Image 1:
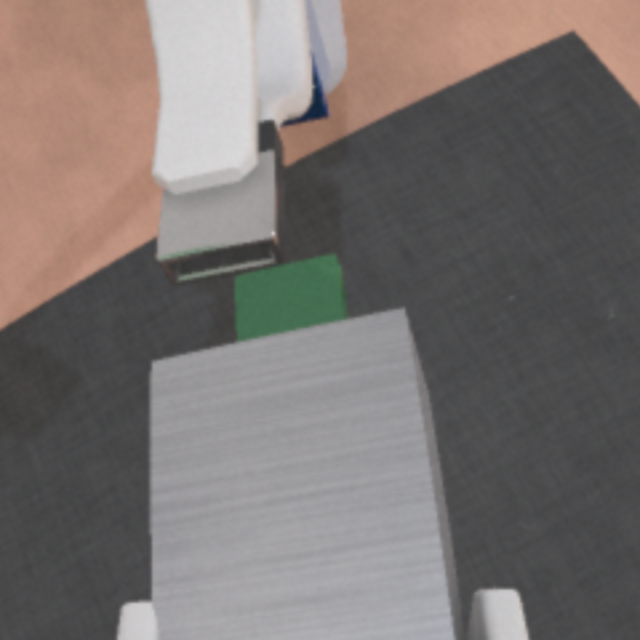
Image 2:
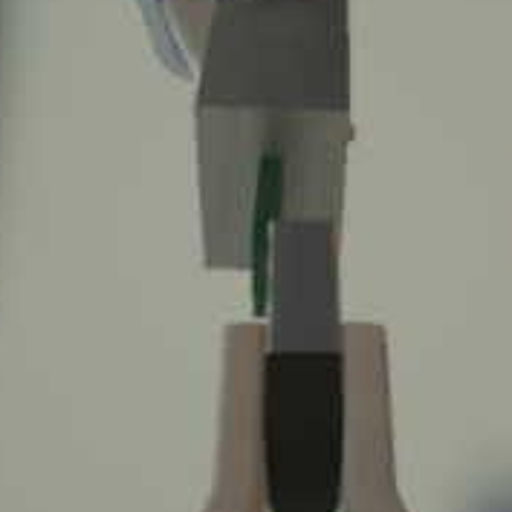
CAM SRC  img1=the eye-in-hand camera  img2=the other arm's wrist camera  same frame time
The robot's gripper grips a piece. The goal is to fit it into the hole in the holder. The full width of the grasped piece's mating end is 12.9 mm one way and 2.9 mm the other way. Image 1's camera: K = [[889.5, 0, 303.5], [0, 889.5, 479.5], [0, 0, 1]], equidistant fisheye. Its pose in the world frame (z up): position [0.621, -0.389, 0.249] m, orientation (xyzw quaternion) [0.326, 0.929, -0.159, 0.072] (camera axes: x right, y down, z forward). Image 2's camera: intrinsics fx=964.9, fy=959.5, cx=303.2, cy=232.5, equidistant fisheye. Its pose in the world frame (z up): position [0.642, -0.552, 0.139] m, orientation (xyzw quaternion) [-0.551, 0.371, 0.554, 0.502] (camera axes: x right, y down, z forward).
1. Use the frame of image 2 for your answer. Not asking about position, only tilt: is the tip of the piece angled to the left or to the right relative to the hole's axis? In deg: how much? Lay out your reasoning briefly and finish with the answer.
Tip at (263, 283)
50 mm back along its center line: (284, 50)
If it were straight, that would be at (273, 40)
The difference has a component of 11.2 px to the right
At about 6.44 px/mm, that's 11.2 / 6.44 = 1.7 mm
Its rear end leans asin(1.7 / 50) = 2° that way, so its tip points to the left
=> left, 2 degrees
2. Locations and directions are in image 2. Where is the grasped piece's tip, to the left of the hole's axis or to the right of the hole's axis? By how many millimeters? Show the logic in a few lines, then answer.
Tip at (263, 283), hole at (303, 274)
Gap along the axis ≈ 7.6 mm
Pushed straight in, it lands at (262, 334)
Its miss has a component of 40.5 px to the left
Scale that way ≈ 9.31 px/mm
Offset = 40.5 / 9.31 = 4.4 mm
=> left, 4.4 mm
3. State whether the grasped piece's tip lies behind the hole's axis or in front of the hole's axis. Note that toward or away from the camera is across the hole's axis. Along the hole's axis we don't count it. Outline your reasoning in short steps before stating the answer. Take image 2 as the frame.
Image 2: tip at (263, 283), hole at (303, 274)
Image 1: tip at (287, 271), hole at (221, 262)
Let g be the gap along the axis, d the offset away from image 2's camera, and s the offset to the right in image 2
s ≈ -4.3 mm
In image 2 it looks -1.1 mm out along the axis: 0.75 g - 0.66 d - 0.02 s = -1.1
In image 1 it looks 8.1 mm across the axis (right is positive): 0.94 d + 0.35 s = 8.1
Solving: g = 7.4 mm, d = 10.2 mm
=> behind
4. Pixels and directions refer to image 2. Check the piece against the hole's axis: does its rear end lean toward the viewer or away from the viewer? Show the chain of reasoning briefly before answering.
Tip at (263, 283)
50 mm back along its center line: (284, 50)
If it were straight, that would be at (273, 40)
The difference has a component of 9.7 px away from the viewer
At about 5.24 px/mm, that's 9.7 / 5.24 = 1.9 mm
Its rear end leans asin(1.9 / 50) = 2° that way, so its tip points toward the viewer
=> away
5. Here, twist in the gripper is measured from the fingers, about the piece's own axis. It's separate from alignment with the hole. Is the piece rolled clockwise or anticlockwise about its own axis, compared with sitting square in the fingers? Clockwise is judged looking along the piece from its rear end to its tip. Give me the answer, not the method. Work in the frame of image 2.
anticlockwise
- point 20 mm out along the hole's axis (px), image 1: (218, 387)
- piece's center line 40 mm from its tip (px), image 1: (314, 583)
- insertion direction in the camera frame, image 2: [0.00, 0.72, -0.70]
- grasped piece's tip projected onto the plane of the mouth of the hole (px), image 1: (286, 225)
